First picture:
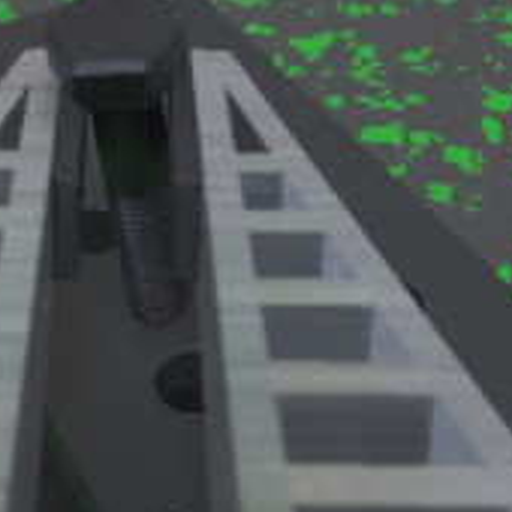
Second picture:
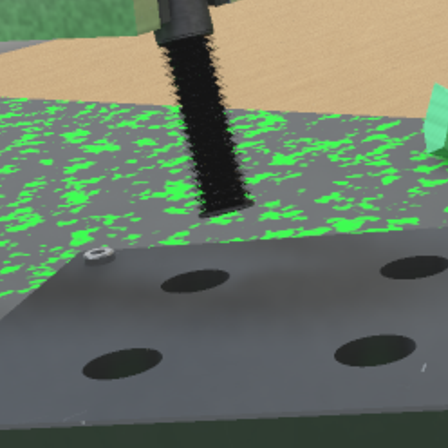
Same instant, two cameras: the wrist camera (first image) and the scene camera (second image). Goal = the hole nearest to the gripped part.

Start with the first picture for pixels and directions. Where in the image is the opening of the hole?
x=192, y=382
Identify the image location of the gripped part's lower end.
x=160, y=300
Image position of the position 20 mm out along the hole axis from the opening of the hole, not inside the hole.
x=189, y=251
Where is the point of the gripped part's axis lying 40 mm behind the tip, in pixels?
x=118, y=62
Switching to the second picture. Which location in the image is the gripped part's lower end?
x=227, y=211
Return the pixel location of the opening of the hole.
x=195, y=281
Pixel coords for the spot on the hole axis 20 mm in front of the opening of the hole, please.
x=171, y=135
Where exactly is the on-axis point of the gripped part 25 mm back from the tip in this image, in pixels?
x=182, y=26
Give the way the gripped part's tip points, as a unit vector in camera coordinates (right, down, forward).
[0.23, 0.97, 0.05]
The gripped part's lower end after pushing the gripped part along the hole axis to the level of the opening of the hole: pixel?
x=236, y=275
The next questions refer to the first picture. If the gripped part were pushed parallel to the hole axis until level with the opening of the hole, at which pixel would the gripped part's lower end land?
x=162, y=355
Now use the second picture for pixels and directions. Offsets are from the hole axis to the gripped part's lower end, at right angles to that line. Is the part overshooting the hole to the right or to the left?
right
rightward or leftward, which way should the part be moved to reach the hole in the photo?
leftward
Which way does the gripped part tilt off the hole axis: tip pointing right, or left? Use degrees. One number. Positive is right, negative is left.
4
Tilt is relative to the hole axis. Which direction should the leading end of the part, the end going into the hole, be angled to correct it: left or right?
left
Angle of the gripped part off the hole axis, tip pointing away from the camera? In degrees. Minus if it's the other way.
-11
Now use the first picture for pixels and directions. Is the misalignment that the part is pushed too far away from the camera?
Yes
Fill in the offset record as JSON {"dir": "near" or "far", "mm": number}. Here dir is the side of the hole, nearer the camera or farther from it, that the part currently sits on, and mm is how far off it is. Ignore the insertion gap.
{"dir": "far", "mm": 4.3}
